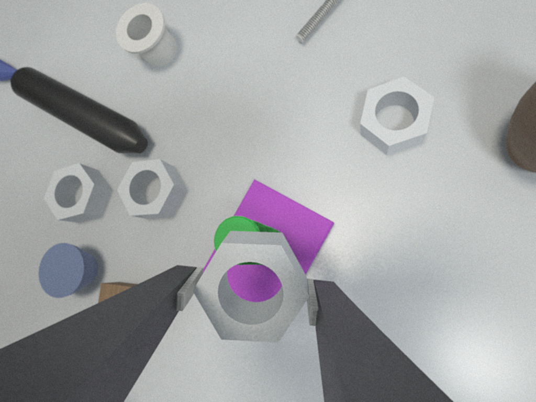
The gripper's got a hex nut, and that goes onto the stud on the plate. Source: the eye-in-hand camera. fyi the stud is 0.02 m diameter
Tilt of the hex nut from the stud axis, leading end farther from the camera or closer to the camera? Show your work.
Leading end at [255, 274]
10 mm back along its center line: [252, 285]
If it were straight, that would be at [247, 275]
The difference has a component of 5.5 px closer to the camera
At about 2.86 px/mm, that's 5.5 / 2.86 = 1.9 mm
Its tail end leans asin(1.9 / 10) = 11° that way, so its leading end points farther from the camera
=> Farther
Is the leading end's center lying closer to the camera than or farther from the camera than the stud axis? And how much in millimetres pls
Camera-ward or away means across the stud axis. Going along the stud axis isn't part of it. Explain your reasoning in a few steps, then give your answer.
Leading end at [255, 274], stud at [235, 240]
Gap along the axis ≈ 7.5 mm
Pushed straight on, it lands at [261, 274]
Its miss has a component of 27.2 px closer to the camera
Scale that way ≈ 2.46 px/mm
Offset = 27.2 / 2.46 = 11.1 mm
=> Closer, 11.1 mm
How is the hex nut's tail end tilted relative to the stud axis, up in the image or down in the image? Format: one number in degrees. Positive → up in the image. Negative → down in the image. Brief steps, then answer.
Leading end at [255, 274]
10 mm back along its center line: [252, 285]
If it were straight, that would be at [247, 275]
The difference has a component of 9.1 px down in the image
At about 3.06 px/mm, that's 9.1 / 3.06 = 3.0 mm
Its tail end leans asin(3.0 / 10) = 17° that way, so its leading end points up in the image
=> -17
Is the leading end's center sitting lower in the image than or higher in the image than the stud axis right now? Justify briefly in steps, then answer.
Leading end at [255, 274], stud at [235, 240]
Gap along the axis ≈ 7.5 mm
Pushed straight on, it lands at [261, 274]
Its miss has a component of 32.8 px down in the image
Scale that way ≈ 2.61 px/mm
Offset = 32.8 / 2.61 = 12.6 mm
=> Lower
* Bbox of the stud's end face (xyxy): [214, 217, 257, 263]
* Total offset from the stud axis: 16.8 mm
